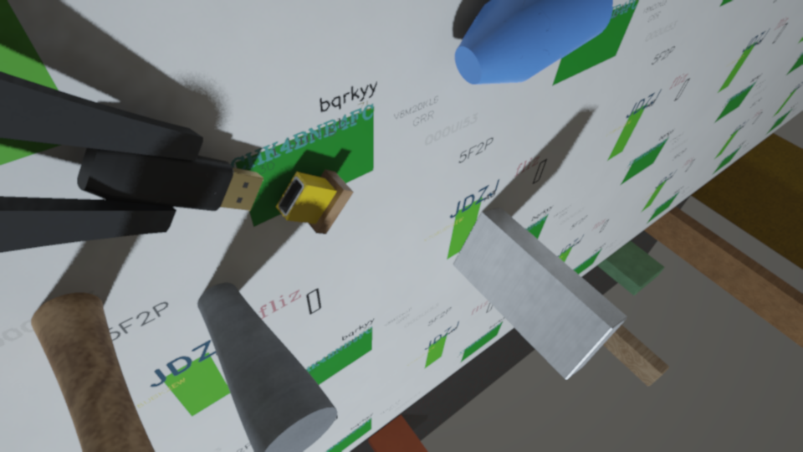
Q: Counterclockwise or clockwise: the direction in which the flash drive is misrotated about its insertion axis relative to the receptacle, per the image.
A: counterclockwise
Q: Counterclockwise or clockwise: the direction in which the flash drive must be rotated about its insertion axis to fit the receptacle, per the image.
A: clockwise
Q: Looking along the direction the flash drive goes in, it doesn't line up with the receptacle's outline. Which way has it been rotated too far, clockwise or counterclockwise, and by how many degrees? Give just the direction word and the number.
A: counterclockwise 10
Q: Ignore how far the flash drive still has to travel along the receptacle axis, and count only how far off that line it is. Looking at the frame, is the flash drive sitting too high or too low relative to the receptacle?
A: Too low
